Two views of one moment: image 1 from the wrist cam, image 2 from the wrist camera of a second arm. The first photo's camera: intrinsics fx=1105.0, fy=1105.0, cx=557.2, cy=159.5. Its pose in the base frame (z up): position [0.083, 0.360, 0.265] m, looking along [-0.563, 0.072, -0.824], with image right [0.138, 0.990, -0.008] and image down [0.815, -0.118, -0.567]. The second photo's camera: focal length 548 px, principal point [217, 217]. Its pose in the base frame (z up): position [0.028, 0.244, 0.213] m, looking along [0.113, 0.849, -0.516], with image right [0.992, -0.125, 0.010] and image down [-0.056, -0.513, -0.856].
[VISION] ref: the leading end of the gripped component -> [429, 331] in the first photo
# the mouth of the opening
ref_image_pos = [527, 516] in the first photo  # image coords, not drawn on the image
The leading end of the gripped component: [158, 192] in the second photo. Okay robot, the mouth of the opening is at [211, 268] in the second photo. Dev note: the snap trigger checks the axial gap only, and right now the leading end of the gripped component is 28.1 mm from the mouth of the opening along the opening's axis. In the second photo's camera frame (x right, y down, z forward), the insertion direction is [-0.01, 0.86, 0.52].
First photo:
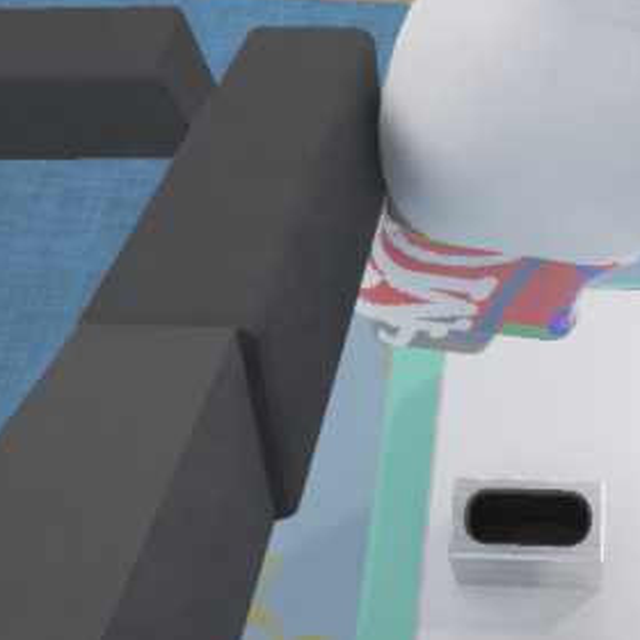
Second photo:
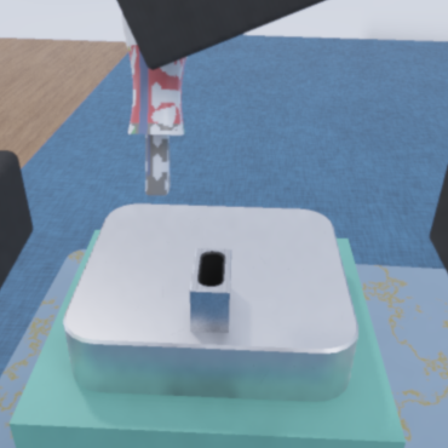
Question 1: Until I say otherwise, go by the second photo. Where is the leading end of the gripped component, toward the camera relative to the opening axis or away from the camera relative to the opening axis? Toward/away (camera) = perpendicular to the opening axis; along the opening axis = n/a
toward
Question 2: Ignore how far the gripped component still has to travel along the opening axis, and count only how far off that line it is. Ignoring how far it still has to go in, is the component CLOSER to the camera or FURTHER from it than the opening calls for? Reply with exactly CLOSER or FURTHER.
CLOSER
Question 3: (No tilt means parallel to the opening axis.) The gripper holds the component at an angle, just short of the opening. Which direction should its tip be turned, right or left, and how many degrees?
Right, 2 degrees
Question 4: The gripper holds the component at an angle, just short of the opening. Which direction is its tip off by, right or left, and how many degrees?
Left, 2 degrees
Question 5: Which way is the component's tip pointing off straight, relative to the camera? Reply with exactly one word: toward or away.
toward
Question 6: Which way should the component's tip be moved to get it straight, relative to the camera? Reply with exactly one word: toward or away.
away
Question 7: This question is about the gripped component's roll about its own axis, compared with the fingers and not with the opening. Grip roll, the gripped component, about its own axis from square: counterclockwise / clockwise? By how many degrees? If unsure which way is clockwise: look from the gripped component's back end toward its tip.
counterclockwise, 4°
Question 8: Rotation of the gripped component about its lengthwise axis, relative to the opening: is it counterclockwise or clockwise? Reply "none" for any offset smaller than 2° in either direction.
counterclockwise
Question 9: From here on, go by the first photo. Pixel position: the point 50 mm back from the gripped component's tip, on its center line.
[610, 61]
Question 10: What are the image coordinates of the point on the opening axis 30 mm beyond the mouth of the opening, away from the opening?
[518, 428]
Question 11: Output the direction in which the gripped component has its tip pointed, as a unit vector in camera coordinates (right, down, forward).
[-0.36, 0.52, 0.77]
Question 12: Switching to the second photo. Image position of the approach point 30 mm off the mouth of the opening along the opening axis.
[212, 165]
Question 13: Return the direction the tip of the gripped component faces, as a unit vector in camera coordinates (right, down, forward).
[-0.02, 0.99, 0.17]
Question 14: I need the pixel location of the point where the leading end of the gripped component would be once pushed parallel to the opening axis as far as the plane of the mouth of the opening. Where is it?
[163, 291]
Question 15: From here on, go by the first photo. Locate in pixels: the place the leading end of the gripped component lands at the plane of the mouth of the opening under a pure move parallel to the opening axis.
[451, 425]
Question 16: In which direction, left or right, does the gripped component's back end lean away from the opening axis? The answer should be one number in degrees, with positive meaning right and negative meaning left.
21
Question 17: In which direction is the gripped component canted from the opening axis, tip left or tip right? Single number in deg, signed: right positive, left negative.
-21
